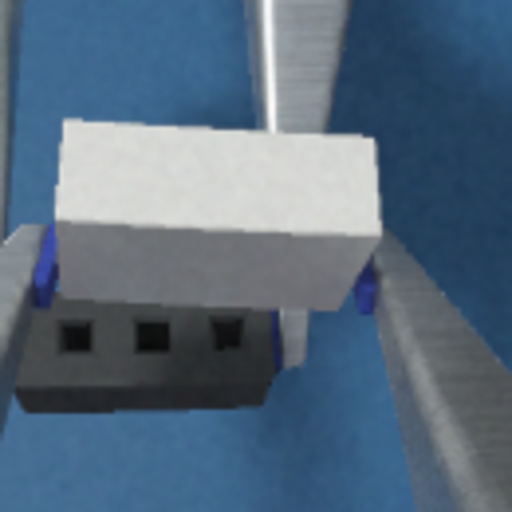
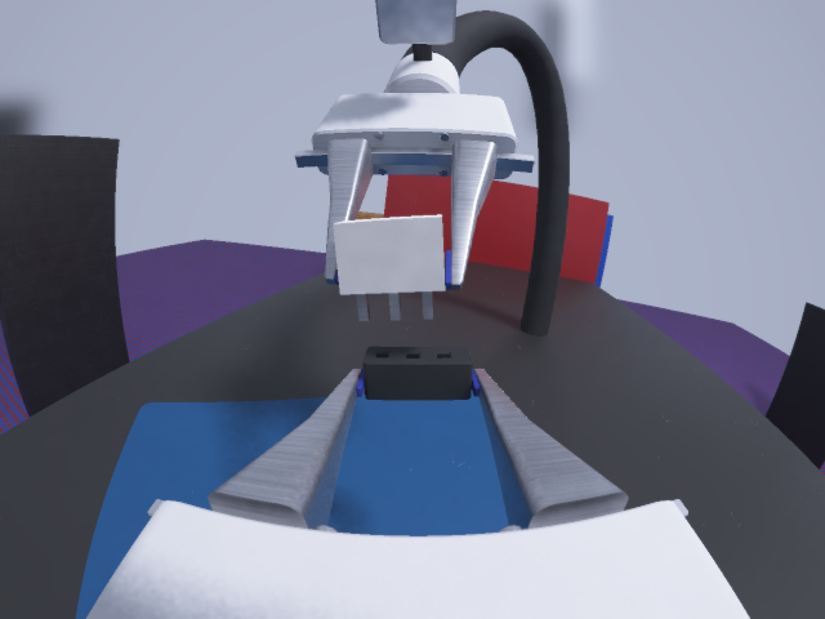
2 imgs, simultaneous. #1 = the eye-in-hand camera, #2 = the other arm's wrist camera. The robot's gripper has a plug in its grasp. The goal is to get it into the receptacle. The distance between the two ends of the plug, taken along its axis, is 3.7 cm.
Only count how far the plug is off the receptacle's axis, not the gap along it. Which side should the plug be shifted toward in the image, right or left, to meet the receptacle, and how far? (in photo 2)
Right, 6.0 mm
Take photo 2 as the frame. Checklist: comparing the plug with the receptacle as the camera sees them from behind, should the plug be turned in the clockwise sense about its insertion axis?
No
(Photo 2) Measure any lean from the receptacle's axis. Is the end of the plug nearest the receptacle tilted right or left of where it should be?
right
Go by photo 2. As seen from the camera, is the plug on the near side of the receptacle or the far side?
near
